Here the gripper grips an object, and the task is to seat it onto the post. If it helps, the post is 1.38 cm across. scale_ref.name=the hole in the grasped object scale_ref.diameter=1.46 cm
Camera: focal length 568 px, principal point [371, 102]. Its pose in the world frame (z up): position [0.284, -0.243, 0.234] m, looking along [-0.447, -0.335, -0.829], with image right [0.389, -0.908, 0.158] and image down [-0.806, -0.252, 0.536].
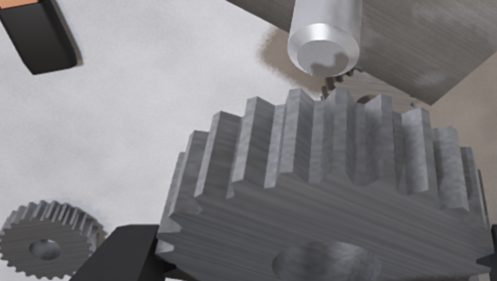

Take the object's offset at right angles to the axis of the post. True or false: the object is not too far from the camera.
True
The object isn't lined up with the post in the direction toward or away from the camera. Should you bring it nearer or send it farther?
Farther
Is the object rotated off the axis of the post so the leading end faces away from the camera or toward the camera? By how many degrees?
away, 1°
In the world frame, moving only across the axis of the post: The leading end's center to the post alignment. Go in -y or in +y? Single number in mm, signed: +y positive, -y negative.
2.4
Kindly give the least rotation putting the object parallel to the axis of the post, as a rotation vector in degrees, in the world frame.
[-2, -1, 0]
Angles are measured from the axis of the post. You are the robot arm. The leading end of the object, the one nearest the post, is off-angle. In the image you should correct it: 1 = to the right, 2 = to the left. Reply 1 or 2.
1
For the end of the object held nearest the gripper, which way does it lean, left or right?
right
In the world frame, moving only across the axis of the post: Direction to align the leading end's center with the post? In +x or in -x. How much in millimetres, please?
-x, 3.8 mm
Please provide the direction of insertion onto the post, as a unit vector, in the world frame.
[0.31, -0.06, -0.95]
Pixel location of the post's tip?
[322, 58]
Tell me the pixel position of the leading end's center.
[330, 191]
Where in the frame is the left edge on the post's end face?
[296, 56]
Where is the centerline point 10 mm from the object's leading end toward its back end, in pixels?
[327, 252]
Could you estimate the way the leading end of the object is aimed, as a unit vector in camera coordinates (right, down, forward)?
[-0.01, -0.74, 0.68]
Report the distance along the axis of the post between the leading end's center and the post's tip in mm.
31.2 mm
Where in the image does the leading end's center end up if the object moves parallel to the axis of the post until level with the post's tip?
[342, 48]
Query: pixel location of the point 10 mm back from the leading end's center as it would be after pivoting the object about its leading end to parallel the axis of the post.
[325, 253]
